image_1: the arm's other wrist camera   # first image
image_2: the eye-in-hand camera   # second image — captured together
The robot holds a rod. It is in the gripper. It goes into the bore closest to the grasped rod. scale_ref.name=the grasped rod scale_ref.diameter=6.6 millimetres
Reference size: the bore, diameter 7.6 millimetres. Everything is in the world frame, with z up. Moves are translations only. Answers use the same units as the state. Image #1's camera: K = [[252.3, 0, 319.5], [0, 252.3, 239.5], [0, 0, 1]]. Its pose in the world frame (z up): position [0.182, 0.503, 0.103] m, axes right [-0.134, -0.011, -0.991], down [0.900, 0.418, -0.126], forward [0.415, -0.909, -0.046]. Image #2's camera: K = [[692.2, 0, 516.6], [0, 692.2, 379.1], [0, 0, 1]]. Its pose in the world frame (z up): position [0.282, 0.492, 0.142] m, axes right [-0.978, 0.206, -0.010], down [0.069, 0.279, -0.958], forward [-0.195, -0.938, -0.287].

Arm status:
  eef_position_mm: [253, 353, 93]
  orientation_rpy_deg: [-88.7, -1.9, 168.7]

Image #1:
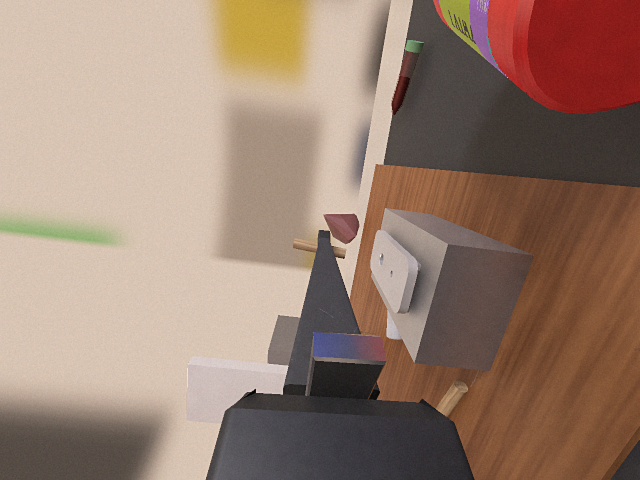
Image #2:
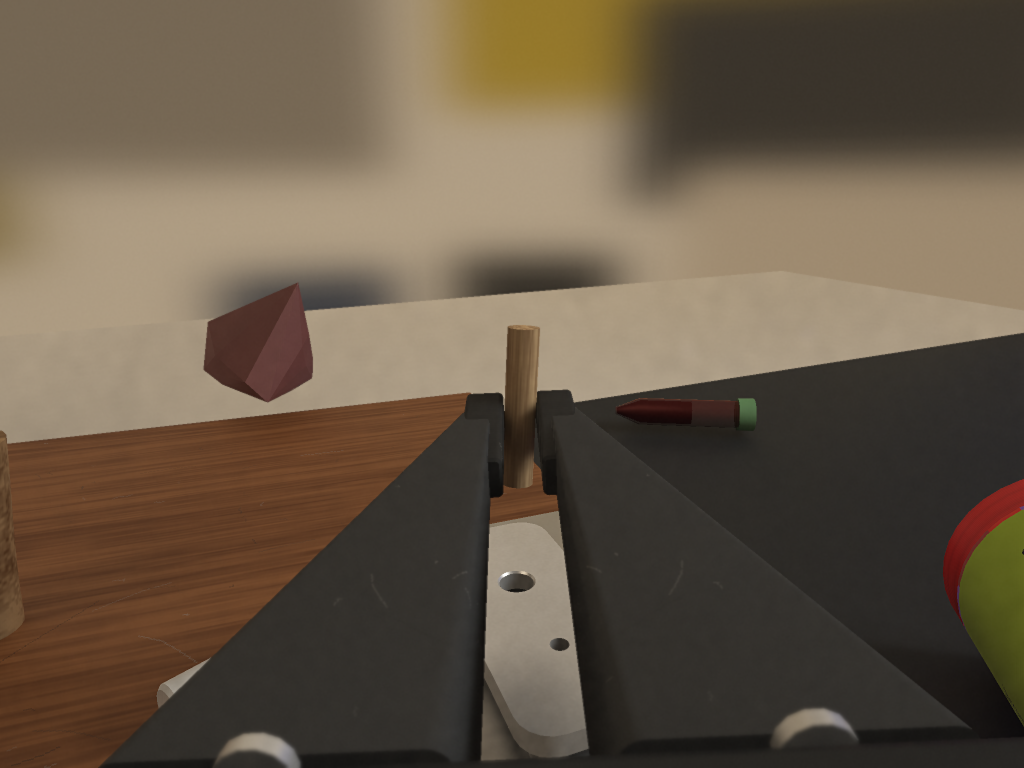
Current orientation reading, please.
[-88.7, -1.9, 168.7]
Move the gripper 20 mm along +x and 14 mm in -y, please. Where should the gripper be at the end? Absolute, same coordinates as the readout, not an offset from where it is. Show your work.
Now at [253, 353, 93]
Move by [20, -14, 0]
x: 253 + 20 = 273
y: 353 - 14 = 339
z: 93 + 0 = 93
Final answer: [273, 339, 93]
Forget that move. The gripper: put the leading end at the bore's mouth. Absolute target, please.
[253, 354, 69]
